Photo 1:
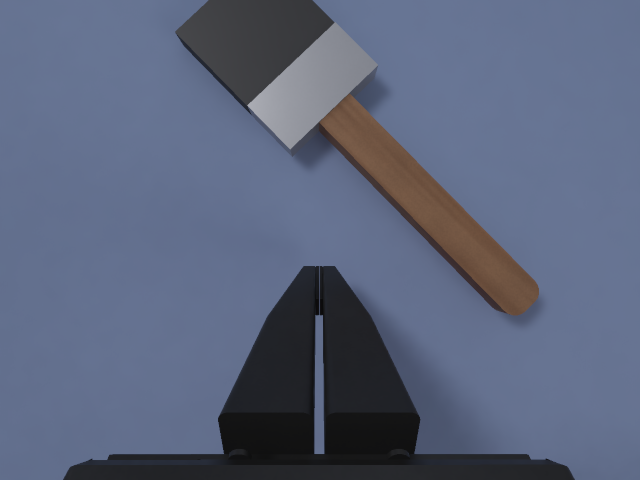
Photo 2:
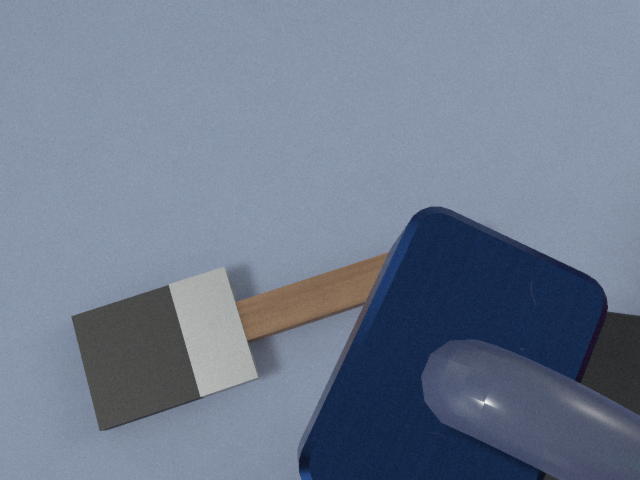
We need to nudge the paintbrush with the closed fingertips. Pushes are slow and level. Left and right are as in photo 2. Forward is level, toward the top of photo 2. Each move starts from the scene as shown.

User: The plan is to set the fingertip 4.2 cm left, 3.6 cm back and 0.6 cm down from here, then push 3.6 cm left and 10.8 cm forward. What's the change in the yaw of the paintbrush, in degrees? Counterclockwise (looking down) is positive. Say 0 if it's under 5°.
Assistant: -31

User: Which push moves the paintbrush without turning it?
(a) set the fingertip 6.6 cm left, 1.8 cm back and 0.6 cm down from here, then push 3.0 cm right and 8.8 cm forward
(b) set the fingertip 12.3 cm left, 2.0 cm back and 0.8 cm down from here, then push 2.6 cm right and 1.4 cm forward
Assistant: (b)

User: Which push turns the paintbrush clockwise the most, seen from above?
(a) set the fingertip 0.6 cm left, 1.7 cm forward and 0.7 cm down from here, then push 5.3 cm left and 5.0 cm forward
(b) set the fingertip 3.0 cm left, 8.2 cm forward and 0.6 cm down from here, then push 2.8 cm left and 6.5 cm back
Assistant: (b)

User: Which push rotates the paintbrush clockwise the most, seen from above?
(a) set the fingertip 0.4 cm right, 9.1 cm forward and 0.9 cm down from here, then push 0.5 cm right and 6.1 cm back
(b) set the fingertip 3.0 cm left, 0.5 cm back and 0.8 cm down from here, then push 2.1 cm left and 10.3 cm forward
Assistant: (a)

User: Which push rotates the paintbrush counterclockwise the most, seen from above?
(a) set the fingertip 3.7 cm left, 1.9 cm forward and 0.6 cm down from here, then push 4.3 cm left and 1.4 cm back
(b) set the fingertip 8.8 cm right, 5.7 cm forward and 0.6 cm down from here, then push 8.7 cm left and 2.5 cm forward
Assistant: (b)
